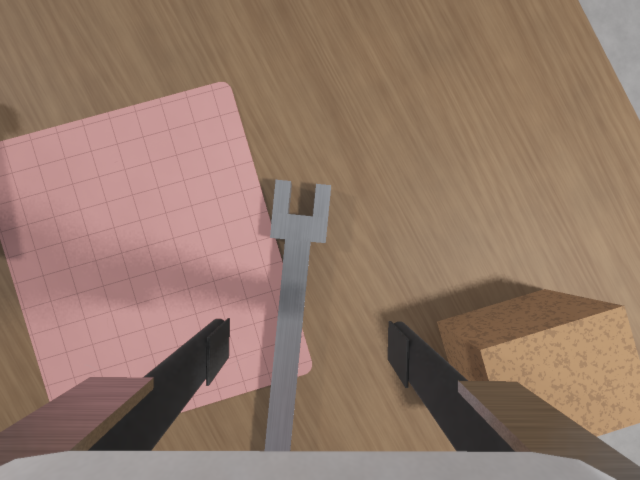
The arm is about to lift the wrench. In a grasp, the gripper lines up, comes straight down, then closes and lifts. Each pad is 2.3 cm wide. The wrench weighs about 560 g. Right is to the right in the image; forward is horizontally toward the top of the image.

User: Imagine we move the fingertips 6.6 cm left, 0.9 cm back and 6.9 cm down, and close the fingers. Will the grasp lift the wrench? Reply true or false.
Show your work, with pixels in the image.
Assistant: Open fingertips: (175, 319) and (286, 321)
Their height above the table: 0.5 cm
Way in: a finger hits the wrench at (285, 337).
Answer: false

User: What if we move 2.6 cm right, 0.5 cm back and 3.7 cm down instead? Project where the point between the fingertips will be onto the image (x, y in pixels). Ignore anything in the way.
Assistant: (345, 326)

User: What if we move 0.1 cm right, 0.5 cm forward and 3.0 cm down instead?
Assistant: (311, 315)

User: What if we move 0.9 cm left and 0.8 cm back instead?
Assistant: (293, 352)

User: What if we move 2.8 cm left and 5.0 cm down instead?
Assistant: (273, 314)

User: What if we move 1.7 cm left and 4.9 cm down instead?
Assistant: (287, 315)

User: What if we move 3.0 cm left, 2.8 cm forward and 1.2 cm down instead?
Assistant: (262, 287)

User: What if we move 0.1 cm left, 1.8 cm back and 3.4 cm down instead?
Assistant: (308, 346)

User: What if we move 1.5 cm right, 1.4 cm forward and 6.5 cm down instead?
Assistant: (328, 292)
